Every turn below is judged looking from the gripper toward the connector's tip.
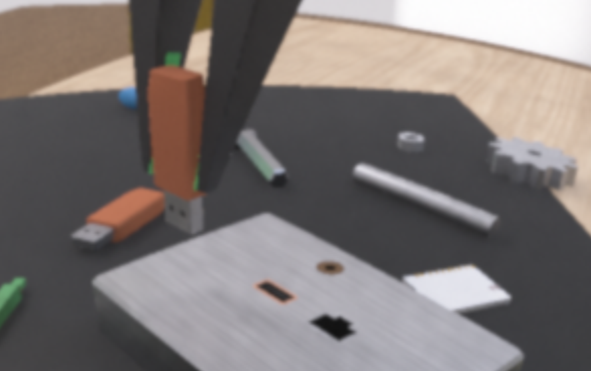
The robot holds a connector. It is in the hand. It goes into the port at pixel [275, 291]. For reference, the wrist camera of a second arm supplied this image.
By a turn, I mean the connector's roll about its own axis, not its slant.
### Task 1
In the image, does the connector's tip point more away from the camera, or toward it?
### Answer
Away
